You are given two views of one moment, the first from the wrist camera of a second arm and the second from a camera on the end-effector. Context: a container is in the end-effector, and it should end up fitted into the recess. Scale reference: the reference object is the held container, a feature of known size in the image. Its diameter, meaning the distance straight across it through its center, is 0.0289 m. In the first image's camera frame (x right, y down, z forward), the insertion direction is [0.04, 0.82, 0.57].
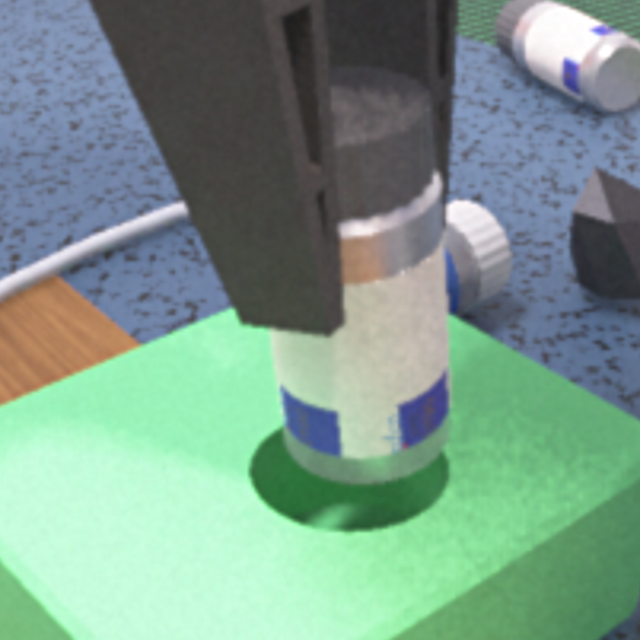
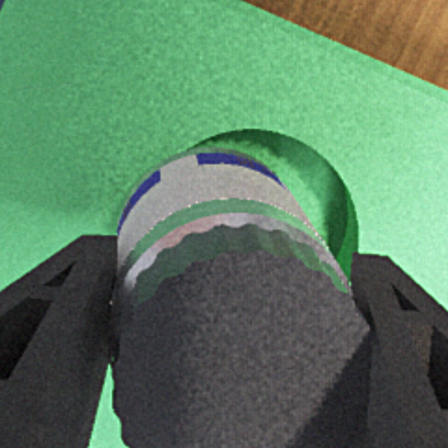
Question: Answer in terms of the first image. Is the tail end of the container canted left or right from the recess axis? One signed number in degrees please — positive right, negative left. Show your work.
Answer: Leading end at [368, 436]
50 mm back along its center line: [344, 181]
If it were straight, that would be at [370, 170]
The difference has a component of 25.7 px left
At about 6.59 px/mm, that's 25.7 / 6.59 = 3.9 mm
Its tail end leans asin(3.9 / 50) = 4° that way, so its leading end points right
So: -4

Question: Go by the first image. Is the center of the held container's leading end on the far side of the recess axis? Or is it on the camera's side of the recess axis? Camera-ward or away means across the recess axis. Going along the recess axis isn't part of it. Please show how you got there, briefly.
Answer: Leading end at [368, 436], recess at [349, 467]
Gap along the axis ≈ 2.6 mm
Pushed straight in, it lands at [368, 448]
Its miss has a component of 19.8 px away from the camera
Scale that way ≈ 3.48 px/mm
Offset = 19.8 / 3.48 = 5.7 mm
So: far side

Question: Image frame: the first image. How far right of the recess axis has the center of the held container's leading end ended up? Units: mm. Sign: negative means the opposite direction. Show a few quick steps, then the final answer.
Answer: Leading end at [368, 436], recess at [349, 467]
Gap along the axis ≈ 2.6 mm
Pushed straight in, it lands at [368, 448]
Its miss has a component of 19.1 px right
Scale that way ≈ 5.8 px/mm
Offset = 19.1 / 5.8 = 3.3 mm
So: 3.3

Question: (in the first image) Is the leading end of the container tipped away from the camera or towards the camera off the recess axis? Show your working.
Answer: If it were straight, the container would be seen about 54° from end-on
It's seen about 50° from end-on
Its tail end leans 54 - 50 = 4° towards the camera, so its leading end points away from the camera
So: away

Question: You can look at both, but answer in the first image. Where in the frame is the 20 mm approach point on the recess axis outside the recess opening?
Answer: [349, 369]

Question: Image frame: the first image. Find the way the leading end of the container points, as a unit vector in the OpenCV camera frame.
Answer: [0.13, 0.78, 0.62]

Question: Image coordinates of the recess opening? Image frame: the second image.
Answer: [251, 237]

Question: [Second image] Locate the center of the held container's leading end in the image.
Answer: [209, 236]

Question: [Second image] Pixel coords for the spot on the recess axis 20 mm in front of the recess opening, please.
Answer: [250, 265]

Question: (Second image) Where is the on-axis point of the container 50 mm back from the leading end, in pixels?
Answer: [235, 341]

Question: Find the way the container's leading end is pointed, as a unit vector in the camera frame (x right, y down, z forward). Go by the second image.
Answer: [-0.11, -0.03, 0.99]

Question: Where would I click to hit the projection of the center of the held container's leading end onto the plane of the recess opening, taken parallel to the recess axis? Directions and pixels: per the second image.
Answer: [209, 233]

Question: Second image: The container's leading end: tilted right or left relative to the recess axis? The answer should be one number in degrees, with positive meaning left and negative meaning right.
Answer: 6
